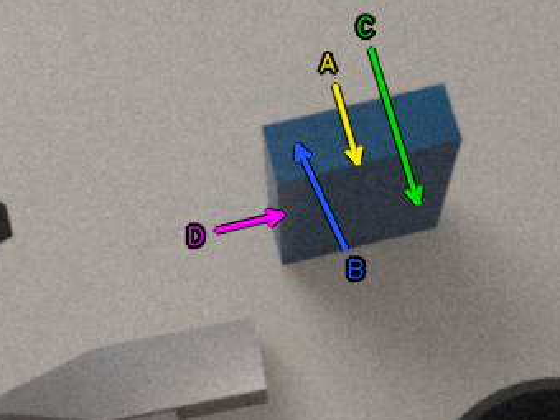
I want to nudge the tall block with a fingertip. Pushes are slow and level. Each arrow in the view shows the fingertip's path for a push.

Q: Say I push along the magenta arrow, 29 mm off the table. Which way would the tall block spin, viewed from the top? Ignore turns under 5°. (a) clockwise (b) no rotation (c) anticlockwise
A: b

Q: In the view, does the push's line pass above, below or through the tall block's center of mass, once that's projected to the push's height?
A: Through it

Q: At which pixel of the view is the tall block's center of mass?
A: (356, 181)

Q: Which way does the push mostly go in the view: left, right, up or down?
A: right

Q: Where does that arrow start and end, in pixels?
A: From (217, 230) to (281, 214)
